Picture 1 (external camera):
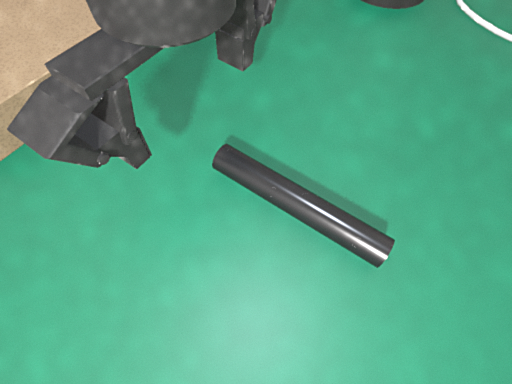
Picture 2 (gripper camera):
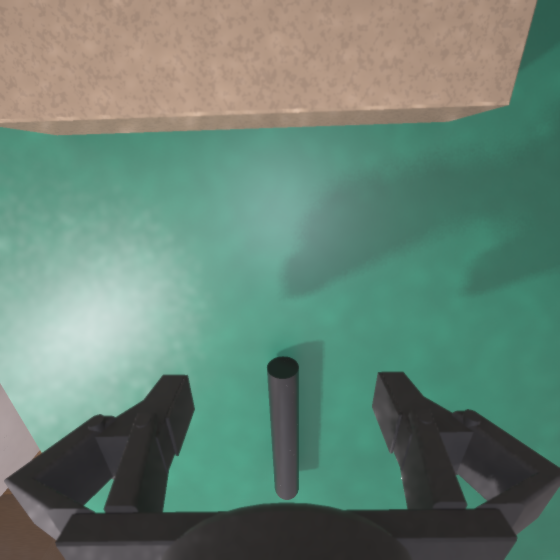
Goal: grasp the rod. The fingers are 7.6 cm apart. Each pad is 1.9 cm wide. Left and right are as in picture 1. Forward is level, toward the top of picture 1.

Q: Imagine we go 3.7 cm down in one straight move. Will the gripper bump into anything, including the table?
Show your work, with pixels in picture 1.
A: Path of the gripper's tip: [188, 102] to [198, 143]
Height above the table: 4.5 cm to 0.8 cm
Nothing is in the way.
Answer: No.
